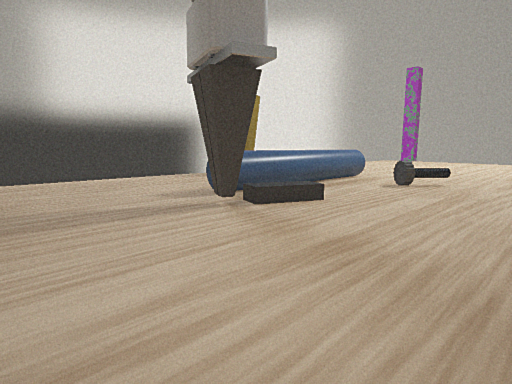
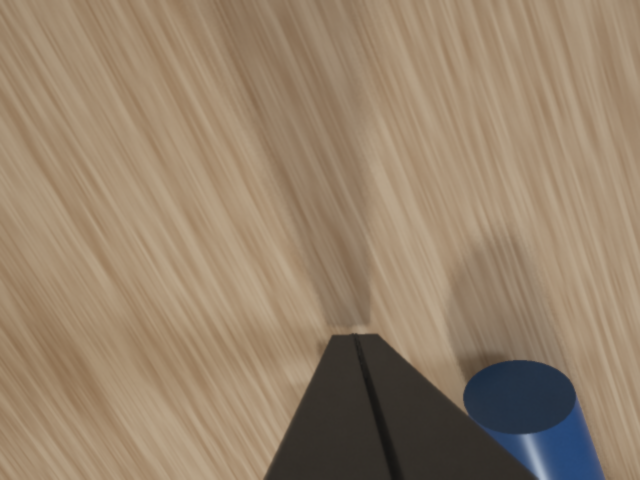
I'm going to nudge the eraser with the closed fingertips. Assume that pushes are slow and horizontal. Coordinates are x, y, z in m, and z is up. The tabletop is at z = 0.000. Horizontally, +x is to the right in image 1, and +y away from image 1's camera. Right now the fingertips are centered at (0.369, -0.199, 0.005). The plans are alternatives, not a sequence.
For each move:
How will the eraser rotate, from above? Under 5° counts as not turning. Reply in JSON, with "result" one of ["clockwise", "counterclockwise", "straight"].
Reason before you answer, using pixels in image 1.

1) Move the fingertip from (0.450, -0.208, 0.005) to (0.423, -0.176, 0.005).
Center of mass: (283, 191)
Path: (355, 199) to (303, 191)
Looking along the push, its line passes 0.014 m right of the center of mass.
Pushing on the right turns it counterclockwise.
Answer: {"result": "counterclockwise"}

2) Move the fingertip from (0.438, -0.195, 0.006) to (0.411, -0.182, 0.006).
Center of mass: (283, 191)
Path: (330, 194) to (287, 191)
The line of the push goes through the center of mass.
The fingertip meets that side 41° from head-on, so it slides along it, and the force ends up right of the center of mass.
That turns it counterclockwise.
Answer: {"result": "counterclockwise"}

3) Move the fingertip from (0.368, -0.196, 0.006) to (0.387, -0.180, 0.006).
Center of mass: (283, 191)
Path: (223, 194) to (252, 191)
Looking along the push, its line passes 0.016 m left of the center of mass.
Pushing on the left turns it clockwise.
Answer: {"result": "clockwise"}

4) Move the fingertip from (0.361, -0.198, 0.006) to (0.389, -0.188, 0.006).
Center of mass: (283, 191)
Path: (211, 194) to (255, 193)
The line of the push goes through the center of mass.
That leaves almost no lever to turn it.
Answer: {"result": "straight"}

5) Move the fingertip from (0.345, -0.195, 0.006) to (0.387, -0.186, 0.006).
Center of mass: (283, 191)
Path: (186, 193) to (252, 191)
The line of the push goes through the center of mass.
That leaves almost no lever to turn it.
Answer: {"result": "straight"}

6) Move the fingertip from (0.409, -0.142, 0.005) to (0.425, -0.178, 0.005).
Center of mass: (283, 191)
Path: (280, 186) to (306, 192)
Looking along the push, its line passes 0.016 m left of the center of mass.
Pushing on the left turns it clockwise.
Answer: {"result": "clockwise"}

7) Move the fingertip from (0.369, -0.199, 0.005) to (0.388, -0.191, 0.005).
Center of mass: (283, 191)
Path: (224, 195) to (253, 194)
The line of the push goes through the center of mass.
That leaves almost no lever to turn it.
Answer: {"result": "straight"}

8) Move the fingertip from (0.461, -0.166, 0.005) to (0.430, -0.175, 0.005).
Center of mass: (283, 191)
Path: (353, 190) to (313, 191)
The line of the push goes through the center of mass.
That leaves almost no lever to turn it.
Answer: {"result": "straight"}
